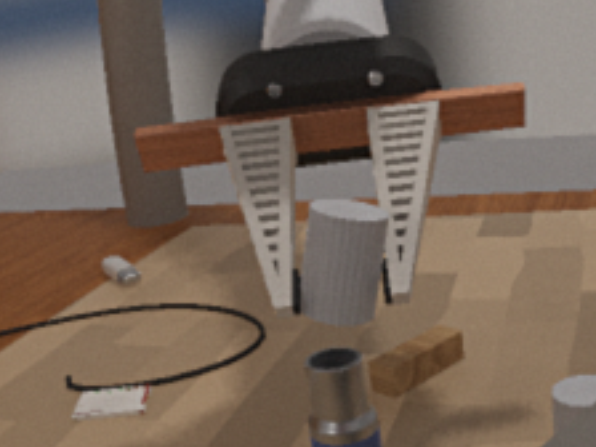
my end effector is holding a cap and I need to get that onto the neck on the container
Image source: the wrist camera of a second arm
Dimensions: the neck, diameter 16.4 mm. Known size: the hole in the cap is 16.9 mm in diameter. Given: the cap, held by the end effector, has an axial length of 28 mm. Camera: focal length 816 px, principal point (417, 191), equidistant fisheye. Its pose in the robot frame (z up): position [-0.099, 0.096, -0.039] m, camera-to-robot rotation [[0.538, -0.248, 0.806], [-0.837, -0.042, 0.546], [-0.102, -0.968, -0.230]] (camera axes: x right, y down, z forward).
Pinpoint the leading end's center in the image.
(336, 310)
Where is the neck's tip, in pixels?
(333, 358)
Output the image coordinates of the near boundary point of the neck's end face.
(334, 370)
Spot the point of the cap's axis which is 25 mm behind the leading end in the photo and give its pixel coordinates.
(348, 221)
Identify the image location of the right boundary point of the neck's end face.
(362, 354)
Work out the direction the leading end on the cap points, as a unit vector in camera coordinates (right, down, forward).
[-0.15, 0.97, 0.20]
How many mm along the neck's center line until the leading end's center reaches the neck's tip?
14 mm
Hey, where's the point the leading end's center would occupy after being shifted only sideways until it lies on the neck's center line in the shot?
(326, 311)
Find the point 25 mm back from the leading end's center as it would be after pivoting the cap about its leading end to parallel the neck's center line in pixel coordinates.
(323, 221)
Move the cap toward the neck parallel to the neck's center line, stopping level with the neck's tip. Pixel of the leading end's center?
(343, 358)
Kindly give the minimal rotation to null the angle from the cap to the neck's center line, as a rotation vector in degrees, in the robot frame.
[-11, -9, 0]
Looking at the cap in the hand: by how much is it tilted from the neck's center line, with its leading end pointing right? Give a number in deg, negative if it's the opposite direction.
-15
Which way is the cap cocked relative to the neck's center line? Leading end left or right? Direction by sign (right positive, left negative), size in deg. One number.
-15
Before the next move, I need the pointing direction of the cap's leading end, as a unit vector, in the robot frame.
[-0.16, 0.20, -0.97]
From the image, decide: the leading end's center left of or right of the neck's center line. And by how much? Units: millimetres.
Right, 3 mm
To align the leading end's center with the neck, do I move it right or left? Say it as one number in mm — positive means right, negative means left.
-3
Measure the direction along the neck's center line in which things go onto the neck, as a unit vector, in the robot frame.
[0.00, 0.00, -1.00]
